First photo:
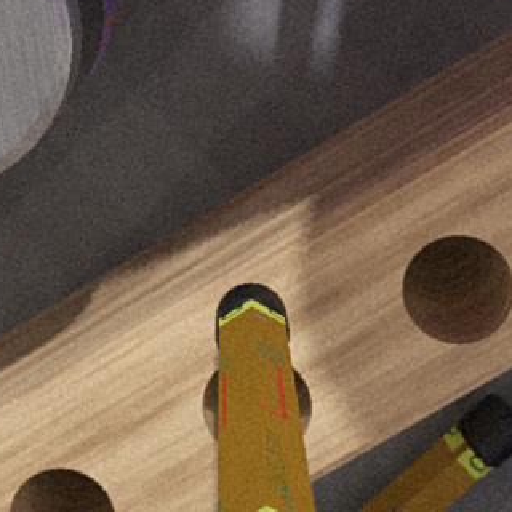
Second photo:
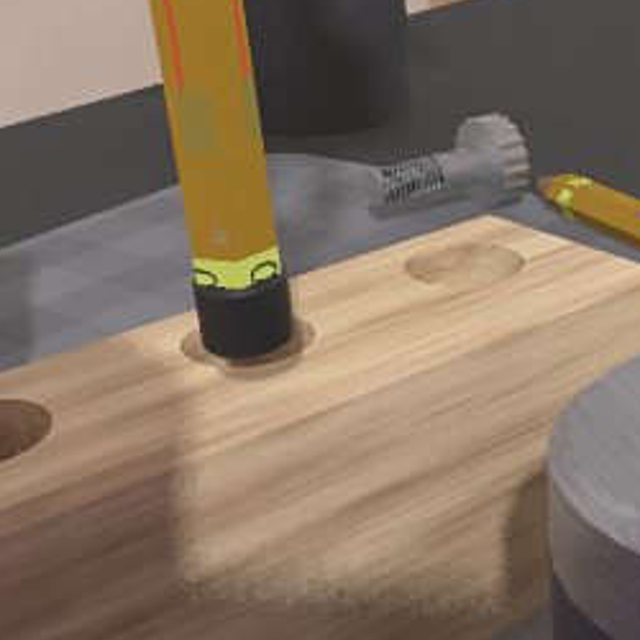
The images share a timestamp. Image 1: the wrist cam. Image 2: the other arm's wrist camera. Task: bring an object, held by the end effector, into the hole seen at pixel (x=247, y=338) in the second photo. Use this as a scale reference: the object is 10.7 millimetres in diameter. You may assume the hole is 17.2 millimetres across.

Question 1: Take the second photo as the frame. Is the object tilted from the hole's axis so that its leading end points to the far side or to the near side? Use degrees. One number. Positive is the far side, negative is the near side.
4.0
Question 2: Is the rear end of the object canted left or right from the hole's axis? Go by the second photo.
Left
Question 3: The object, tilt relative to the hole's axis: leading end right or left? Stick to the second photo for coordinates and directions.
Right
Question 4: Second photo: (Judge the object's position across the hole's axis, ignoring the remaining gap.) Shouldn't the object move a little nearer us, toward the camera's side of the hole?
No
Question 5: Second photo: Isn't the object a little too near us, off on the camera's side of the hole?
Yes
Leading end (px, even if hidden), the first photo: [251, 316]
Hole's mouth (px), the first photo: [257, 407]
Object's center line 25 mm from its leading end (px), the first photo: [255, 377]
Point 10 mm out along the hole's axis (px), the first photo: [255, 437]
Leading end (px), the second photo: [249, 342]
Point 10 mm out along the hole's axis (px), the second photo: [240, 265]
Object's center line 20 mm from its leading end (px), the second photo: [224, 180]
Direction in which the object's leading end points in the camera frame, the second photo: [0.10, 0.91, 0.40]
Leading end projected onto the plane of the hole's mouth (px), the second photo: [255, 397]
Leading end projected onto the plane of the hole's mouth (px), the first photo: [252, 299]
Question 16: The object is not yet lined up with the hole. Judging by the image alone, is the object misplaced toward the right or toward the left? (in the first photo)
Toward the left
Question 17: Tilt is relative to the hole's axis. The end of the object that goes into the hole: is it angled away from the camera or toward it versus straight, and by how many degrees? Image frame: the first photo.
Away from the camera, 4.2°
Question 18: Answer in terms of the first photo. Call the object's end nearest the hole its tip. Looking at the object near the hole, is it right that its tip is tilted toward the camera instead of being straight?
No
